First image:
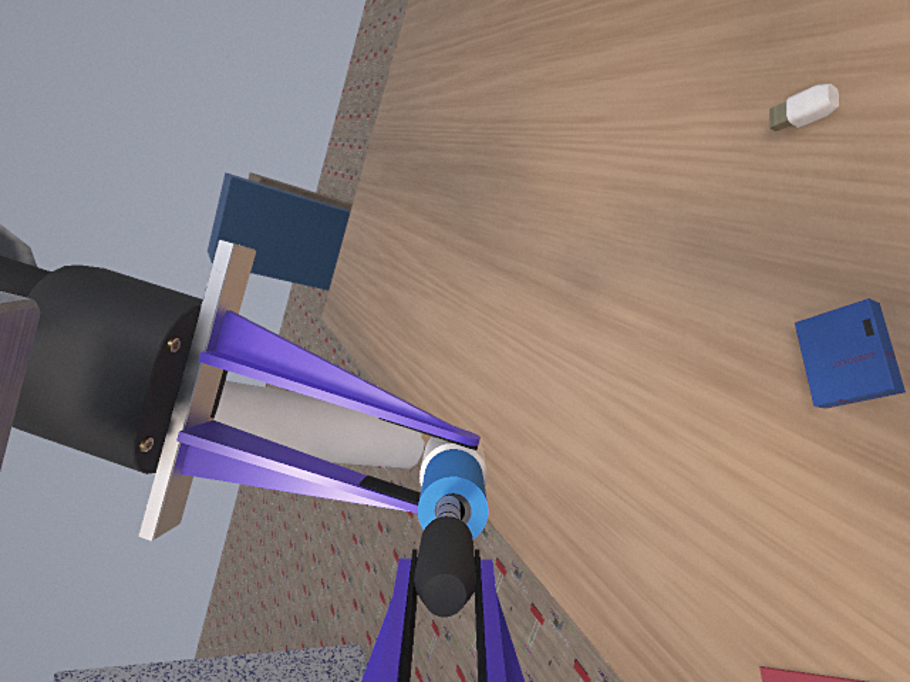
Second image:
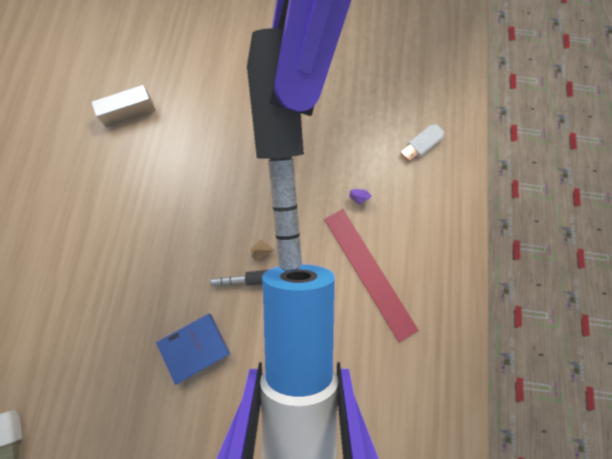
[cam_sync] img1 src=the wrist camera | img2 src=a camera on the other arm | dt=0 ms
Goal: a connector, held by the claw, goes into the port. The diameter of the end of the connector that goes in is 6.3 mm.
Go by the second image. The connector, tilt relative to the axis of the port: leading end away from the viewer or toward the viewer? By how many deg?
1° away
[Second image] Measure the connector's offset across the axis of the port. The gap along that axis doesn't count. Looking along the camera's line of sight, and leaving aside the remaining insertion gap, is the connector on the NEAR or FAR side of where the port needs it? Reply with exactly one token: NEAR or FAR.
NEAR
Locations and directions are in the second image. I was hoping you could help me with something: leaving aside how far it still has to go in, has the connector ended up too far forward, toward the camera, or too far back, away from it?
forward
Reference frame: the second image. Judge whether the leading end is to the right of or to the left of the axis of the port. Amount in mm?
2.2 mm left
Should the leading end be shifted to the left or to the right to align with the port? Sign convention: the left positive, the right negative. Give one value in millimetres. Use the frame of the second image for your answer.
-2.2
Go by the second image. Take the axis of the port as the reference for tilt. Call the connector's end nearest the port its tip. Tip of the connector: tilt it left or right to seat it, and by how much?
Left by 4°
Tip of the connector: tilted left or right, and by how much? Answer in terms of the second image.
Right by 4°
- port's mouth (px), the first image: (453, 511)
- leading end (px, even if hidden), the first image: (448, 506)
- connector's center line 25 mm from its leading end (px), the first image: (447, 535)
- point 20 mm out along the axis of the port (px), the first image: (452, 540)
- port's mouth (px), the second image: (298, 275)
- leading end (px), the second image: (290, 268)
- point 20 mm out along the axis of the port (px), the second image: (298, 204)
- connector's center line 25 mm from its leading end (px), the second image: (282, 175)
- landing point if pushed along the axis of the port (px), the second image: (290, 278)
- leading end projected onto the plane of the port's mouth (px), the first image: (448, 502)
